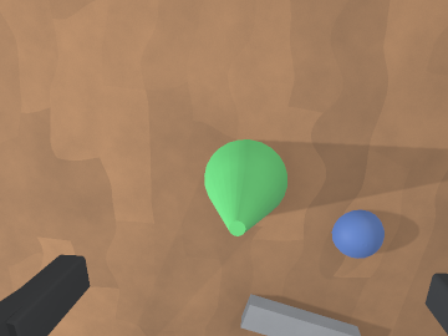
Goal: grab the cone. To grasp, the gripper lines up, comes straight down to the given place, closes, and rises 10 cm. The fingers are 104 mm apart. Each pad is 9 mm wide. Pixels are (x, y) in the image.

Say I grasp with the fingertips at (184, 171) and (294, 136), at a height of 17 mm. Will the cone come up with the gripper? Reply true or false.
false
